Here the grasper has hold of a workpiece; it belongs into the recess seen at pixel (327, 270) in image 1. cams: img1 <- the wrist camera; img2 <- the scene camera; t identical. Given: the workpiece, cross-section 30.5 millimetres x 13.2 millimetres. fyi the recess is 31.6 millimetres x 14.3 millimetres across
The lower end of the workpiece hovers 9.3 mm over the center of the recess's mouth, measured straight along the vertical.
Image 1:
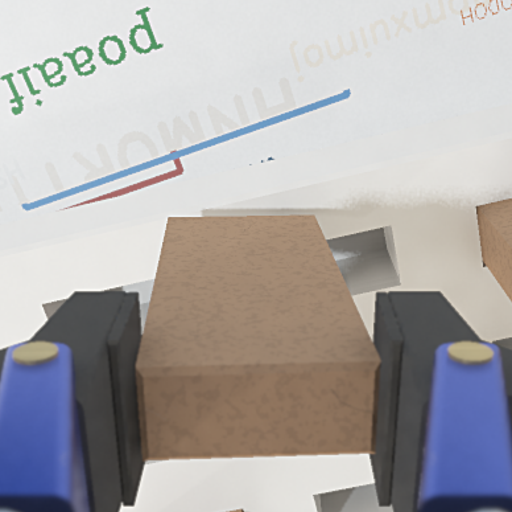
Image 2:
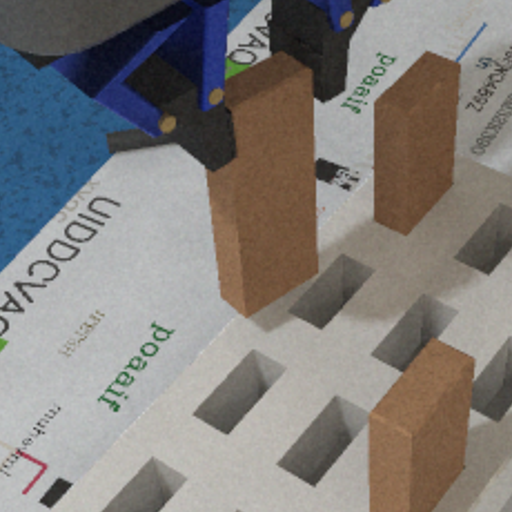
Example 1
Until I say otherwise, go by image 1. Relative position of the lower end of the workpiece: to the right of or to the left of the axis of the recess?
Left
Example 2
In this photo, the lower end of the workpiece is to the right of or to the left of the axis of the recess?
Left
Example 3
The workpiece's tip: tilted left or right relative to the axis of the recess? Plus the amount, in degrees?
4° left
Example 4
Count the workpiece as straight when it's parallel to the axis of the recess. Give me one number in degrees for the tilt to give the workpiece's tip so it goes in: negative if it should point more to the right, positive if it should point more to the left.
-4°
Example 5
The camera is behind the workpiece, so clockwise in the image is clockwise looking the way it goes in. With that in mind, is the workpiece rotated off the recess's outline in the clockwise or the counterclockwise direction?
It's rotated off in the clockwise direction.
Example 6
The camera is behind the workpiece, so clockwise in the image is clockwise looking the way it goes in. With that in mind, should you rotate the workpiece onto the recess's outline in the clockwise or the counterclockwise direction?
Rotate it in the counterclockwise direction.
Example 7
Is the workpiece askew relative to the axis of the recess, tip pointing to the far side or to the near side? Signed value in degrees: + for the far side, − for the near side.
2
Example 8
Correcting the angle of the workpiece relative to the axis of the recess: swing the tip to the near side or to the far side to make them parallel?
Near side
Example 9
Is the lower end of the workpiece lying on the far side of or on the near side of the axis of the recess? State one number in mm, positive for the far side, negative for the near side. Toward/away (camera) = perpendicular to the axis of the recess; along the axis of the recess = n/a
-9.8
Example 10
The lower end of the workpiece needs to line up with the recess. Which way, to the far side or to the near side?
Far side
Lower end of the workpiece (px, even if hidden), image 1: [242, 246]
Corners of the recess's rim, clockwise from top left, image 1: [252, 256], [391, 225], [401, 285], [267, 314]
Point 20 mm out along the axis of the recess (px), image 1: [333, 303]
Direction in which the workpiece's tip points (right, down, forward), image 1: [-0.06, -0.42, 0.90]
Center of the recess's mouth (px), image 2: [332, 290]
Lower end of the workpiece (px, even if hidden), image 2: [269, 287]
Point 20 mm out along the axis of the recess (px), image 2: [330, 249]
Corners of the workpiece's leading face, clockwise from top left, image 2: [224, 299], [292, 257], [314, 275], [246, 317]
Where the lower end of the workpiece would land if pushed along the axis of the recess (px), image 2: [272, 305]
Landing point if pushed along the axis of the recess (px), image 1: [243, 233]
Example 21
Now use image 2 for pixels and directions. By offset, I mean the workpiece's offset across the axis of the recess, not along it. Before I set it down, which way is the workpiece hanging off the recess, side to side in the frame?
Left
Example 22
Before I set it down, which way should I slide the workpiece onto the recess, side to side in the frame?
Right
